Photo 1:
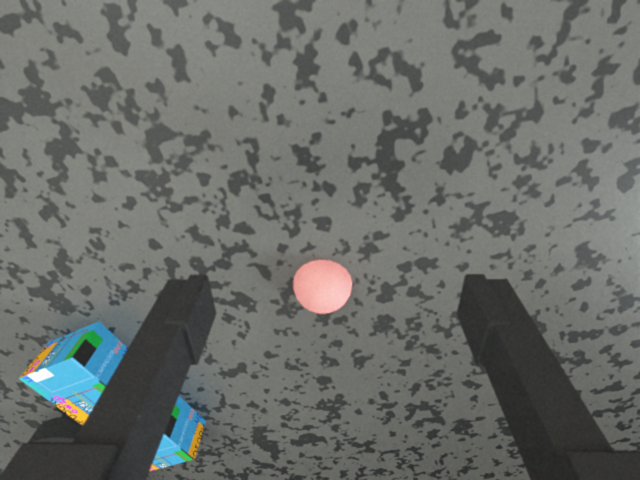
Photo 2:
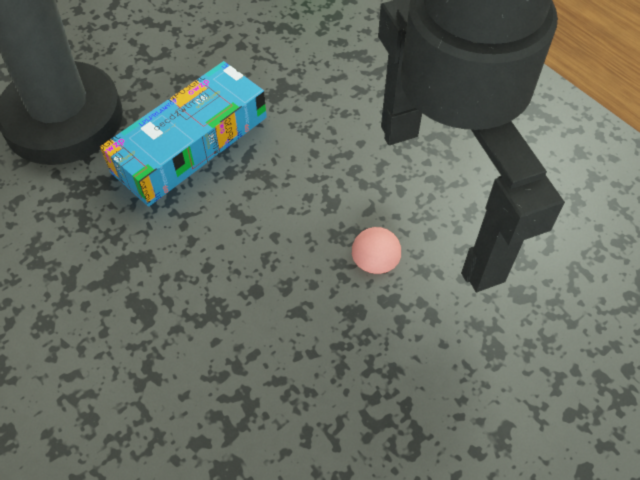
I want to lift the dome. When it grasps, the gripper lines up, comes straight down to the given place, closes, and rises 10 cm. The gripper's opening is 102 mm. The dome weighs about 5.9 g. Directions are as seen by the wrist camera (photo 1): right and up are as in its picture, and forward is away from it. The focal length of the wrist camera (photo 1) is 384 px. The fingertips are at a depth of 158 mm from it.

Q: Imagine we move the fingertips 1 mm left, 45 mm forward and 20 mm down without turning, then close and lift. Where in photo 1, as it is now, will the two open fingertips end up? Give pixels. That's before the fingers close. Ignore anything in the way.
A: (233, 320) and (426, 320)

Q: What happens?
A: The fingers miss it, and close on air.
